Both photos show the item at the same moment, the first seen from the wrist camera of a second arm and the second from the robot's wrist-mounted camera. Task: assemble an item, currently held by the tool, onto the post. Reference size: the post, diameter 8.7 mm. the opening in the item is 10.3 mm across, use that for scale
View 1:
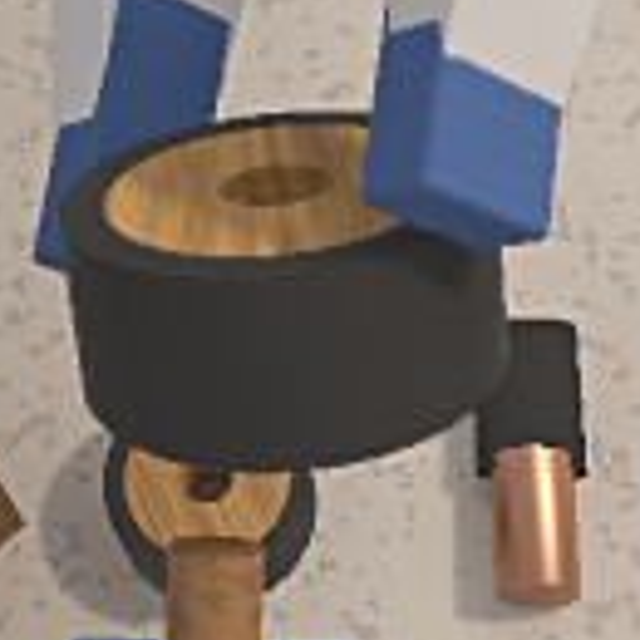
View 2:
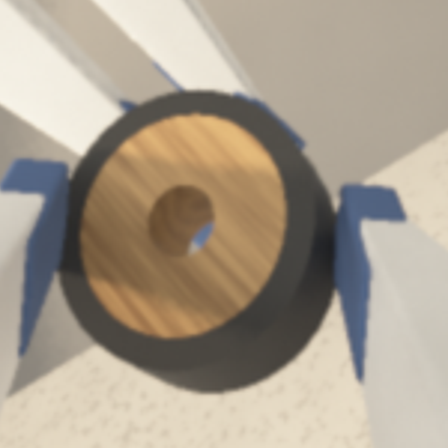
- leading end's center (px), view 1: (294, 366)
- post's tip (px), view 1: (215, 546)
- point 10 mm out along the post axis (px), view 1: (219, 434)
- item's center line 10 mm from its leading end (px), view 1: (284, 269)
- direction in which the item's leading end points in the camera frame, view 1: [0.11, 0.95, 0.29]
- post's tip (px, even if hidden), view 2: (237, 192)
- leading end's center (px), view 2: (219, 254)
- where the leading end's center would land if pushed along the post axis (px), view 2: (234, 246)
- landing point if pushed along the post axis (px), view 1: (290, 534)
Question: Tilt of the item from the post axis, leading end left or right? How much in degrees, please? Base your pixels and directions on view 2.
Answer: 9 deg right
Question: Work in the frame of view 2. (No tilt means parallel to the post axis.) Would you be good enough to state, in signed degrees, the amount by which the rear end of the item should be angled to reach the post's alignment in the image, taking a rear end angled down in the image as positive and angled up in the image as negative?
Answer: +19°
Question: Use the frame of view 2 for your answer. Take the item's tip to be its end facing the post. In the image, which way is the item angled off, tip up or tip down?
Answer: Tip down
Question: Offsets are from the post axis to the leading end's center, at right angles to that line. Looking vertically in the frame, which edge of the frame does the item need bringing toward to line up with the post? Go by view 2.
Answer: The top edge
